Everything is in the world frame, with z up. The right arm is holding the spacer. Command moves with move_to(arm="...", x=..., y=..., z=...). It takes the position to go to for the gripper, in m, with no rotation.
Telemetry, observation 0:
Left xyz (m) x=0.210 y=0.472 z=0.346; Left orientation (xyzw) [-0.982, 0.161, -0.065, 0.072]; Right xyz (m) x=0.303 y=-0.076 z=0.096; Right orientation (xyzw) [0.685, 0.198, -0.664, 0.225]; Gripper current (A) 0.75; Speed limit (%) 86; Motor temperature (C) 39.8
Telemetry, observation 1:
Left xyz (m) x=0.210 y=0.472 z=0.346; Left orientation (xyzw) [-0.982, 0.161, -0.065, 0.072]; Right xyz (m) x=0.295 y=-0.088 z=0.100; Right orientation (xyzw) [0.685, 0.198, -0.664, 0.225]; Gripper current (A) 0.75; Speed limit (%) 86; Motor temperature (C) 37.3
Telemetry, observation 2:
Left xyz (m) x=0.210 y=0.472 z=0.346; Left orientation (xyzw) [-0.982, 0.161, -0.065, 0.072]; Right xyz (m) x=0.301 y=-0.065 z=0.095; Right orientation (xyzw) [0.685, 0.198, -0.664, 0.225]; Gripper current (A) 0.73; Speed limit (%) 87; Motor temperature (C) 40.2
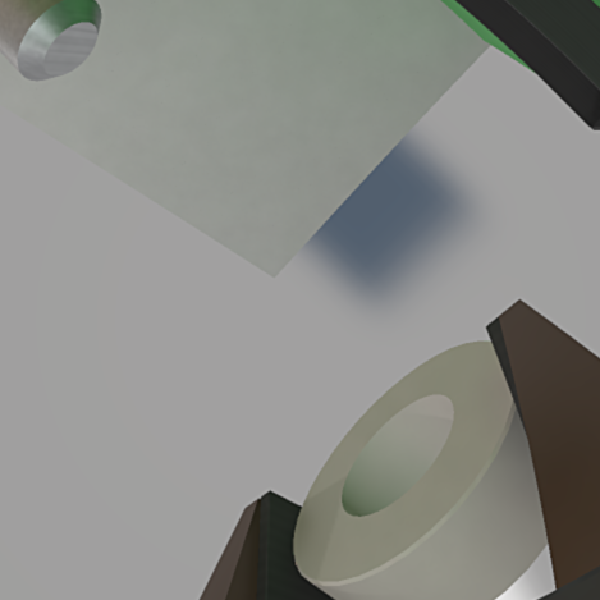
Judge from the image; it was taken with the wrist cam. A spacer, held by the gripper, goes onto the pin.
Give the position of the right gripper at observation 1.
x=0.295 y=-0.088 z=0.100

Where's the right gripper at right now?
x=0.301 y=-0.065 z=0.095
